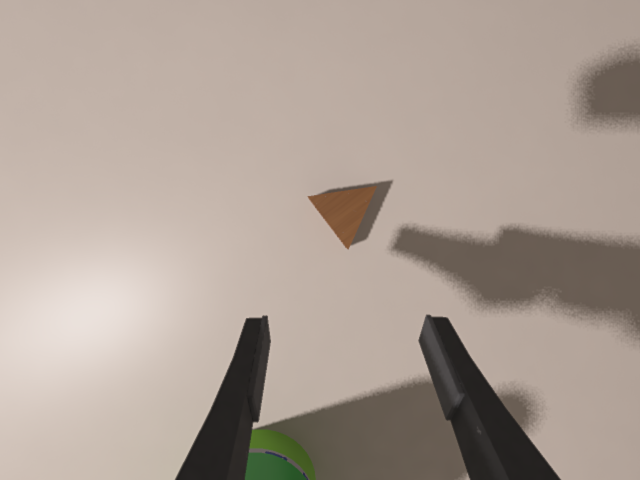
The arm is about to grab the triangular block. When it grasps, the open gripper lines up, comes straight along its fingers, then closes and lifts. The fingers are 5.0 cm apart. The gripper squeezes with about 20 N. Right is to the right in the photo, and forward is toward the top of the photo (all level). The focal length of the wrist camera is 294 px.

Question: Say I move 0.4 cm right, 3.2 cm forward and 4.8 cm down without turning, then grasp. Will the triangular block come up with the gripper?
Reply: No
